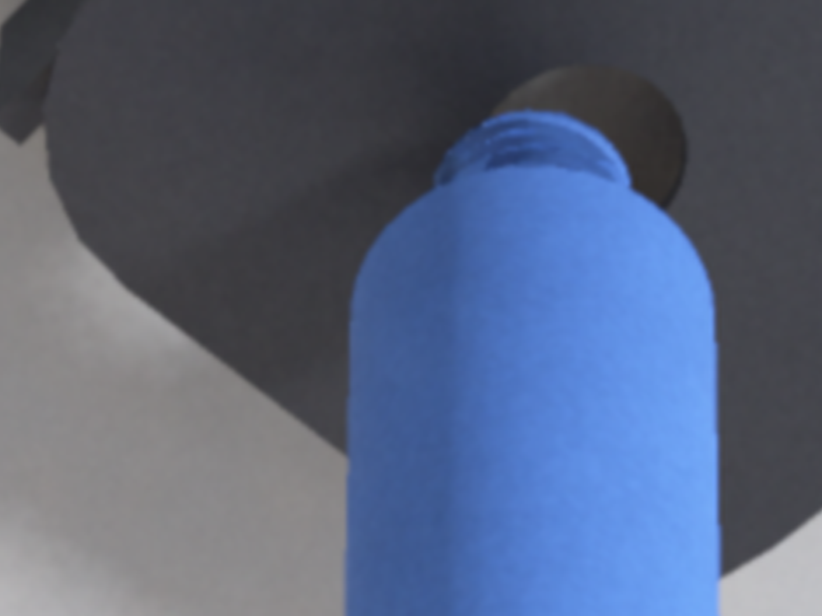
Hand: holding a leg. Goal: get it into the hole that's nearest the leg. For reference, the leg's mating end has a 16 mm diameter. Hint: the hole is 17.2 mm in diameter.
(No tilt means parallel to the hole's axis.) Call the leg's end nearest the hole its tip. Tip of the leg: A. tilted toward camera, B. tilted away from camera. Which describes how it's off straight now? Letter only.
B

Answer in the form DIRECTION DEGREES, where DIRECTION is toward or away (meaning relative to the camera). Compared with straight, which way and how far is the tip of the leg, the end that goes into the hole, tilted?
away 2

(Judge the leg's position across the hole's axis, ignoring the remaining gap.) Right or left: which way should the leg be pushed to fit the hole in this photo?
It should be pushed to the right.

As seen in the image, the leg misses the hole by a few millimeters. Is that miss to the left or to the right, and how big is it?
To the left, 4.4 mm

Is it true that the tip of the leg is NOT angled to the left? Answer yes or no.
yes
